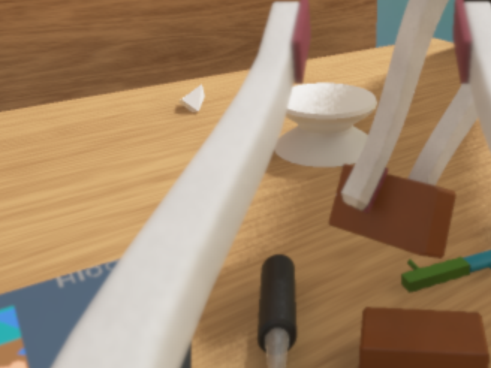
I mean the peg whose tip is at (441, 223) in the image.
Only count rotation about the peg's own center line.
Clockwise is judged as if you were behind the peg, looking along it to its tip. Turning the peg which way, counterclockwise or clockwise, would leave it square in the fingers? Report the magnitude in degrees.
counterclockwise, 13.6°
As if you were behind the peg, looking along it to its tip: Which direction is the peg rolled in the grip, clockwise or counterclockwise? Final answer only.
clockwise
